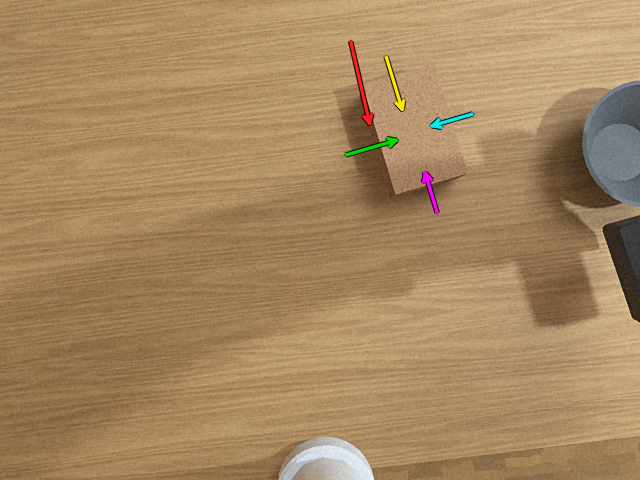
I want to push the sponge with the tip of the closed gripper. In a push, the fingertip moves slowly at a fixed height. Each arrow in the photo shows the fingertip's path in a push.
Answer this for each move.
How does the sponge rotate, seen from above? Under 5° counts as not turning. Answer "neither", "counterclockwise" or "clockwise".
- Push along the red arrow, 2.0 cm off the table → counterclockwise
